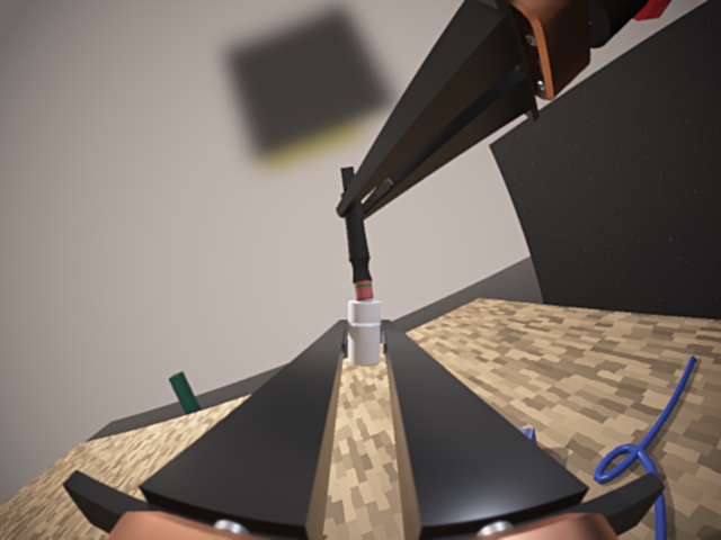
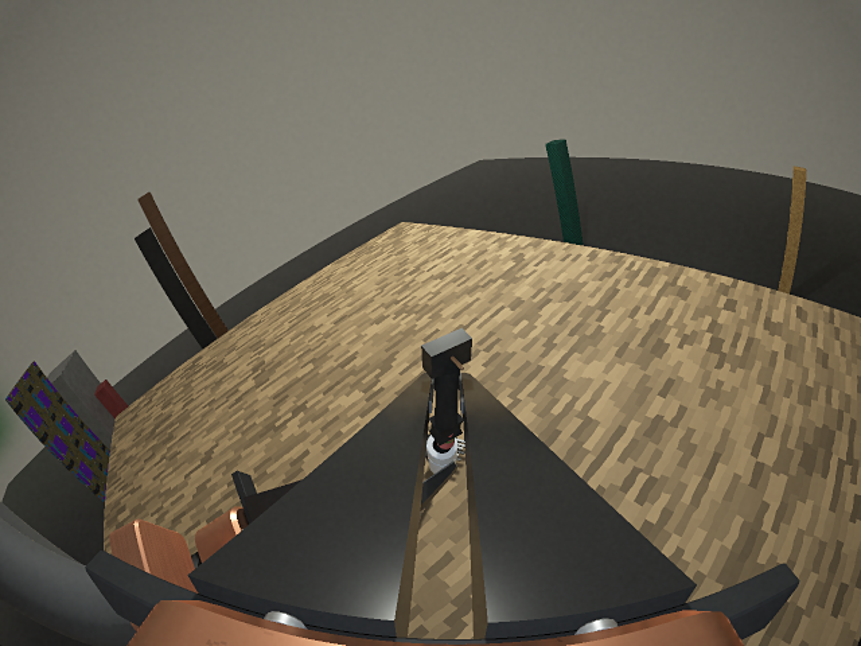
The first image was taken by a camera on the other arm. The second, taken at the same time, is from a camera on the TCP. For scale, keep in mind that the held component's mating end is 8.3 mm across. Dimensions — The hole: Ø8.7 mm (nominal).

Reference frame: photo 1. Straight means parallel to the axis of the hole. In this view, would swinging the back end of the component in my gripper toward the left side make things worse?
Yes
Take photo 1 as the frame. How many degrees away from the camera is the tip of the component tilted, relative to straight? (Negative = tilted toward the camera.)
-6°
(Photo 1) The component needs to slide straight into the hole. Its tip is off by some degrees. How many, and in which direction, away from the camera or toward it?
6 degrees, toward the camera.
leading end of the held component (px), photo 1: x=365, y=299
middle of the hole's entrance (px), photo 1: x=364, y=301
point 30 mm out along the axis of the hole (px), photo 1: x=365, y=237
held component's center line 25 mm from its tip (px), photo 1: x=358, y=248
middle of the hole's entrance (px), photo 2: x=442, y=444
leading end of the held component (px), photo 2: x=445, y=442
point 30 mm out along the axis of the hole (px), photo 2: x=441, y=417
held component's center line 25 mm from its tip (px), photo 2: x=446, y=411
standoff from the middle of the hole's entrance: 0.8 mm
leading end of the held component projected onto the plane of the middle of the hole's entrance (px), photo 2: x=445, y=442
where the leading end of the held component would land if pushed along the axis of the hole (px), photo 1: x=365, y=301
